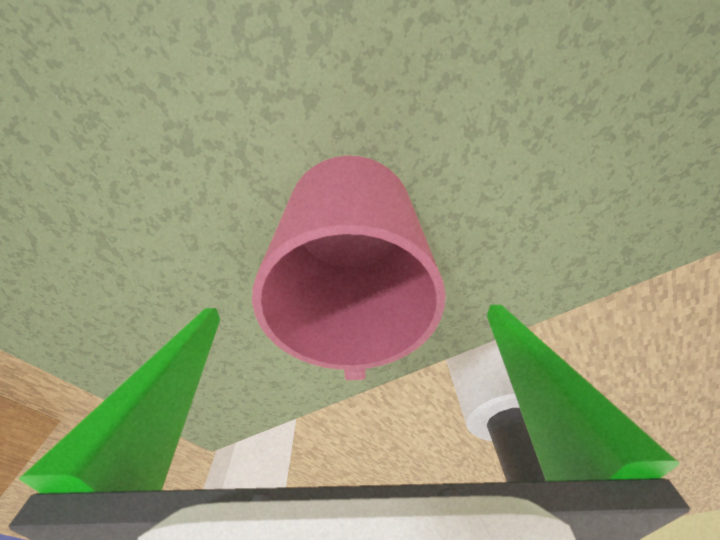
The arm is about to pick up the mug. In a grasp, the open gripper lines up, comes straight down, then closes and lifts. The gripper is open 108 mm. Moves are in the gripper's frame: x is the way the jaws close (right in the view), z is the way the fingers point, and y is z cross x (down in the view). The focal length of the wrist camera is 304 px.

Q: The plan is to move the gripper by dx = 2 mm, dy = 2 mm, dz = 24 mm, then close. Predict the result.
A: It's held firmly, and lifts cleanly.
